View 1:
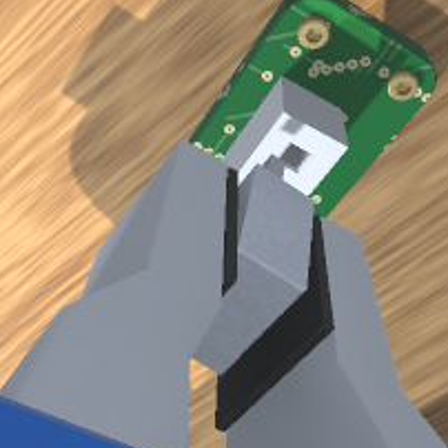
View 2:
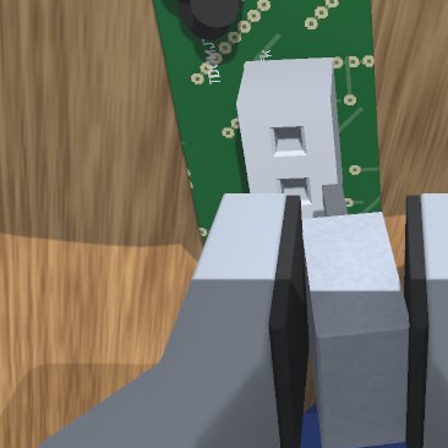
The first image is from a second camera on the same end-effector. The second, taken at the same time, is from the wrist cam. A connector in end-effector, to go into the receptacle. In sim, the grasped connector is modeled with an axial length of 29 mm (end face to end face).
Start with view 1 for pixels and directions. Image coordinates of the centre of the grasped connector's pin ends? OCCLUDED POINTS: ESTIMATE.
[257, 182]
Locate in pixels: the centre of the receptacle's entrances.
[280, 175]
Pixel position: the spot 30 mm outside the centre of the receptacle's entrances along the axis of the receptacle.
[286, 313]
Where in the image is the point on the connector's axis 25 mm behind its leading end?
[233, 293]
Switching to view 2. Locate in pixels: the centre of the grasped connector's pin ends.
[333, 218]
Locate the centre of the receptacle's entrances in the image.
[291, 167]
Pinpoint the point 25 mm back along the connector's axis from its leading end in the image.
[359, 363]
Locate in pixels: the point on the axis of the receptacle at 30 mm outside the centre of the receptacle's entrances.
[272, 327]
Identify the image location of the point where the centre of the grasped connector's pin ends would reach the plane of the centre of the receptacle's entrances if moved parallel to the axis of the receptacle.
[334, 179]
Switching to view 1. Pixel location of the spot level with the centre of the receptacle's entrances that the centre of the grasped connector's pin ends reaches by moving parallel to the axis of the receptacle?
[257, 150]
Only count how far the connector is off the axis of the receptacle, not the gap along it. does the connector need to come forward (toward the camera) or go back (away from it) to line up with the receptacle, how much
back, 4.9 mm
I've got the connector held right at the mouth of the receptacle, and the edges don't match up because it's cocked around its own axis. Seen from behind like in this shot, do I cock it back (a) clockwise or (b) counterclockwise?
b
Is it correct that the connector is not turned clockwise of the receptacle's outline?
No
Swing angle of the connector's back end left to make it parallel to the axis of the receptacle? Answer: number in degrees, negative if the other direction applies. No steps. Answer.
-6
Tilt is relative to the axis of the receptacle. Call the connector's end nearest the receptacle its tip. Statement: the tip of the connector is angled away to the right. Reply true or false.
true
